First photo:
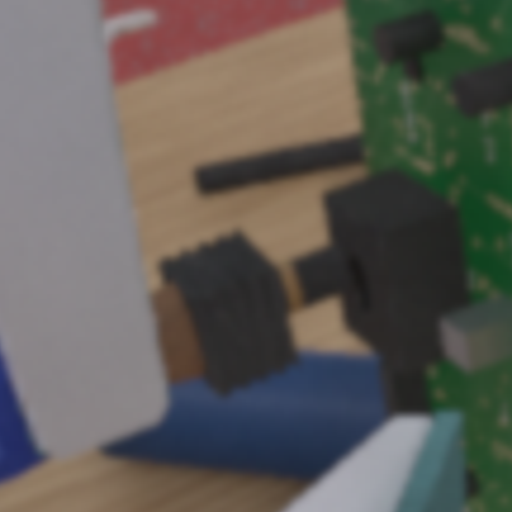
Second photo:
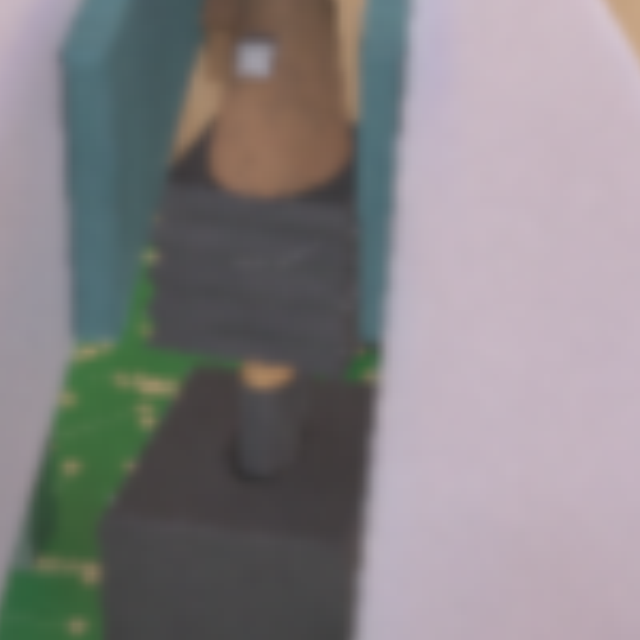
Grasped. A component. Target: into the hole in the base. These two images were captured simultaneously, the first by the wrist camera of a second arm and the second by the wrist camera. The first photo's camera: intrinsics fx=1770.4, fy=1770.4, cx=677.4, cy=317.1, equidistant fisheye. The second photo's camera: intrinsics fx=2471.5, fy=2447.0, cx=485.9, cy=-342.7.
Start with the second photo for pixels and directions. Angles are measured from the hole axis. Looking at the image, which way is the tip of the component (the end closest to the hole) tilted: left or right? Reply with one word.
left
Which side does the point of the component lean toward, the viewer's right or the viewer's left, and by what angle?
The viewer's left, 3°
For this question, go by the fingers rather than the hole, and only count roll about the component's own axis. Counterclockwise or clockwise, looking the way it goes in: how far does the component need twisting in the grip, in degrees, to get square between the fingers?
counterclockwise, 12 degrees
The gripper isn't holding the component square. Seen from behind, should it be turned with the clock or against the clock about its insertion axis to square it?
It should be turned against the clock.
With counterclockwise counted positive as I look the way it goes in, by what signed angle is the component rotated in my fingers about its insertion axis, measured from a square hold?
-12°
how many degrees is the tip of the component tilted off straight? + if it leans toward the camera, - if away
+2°
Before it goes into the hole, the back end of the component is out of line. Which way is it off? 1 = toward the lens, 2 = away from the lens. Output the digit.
2
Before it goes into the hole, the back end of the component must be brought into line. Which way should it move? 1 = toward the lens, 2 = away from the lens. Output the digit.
1
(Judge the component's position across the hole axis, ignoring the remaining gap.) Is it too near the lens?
Yes
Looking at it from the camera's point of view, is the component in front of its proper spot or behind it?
front
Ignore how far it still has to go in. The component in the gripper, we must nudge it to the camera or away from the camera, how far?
Away from the camera, 3 mm.
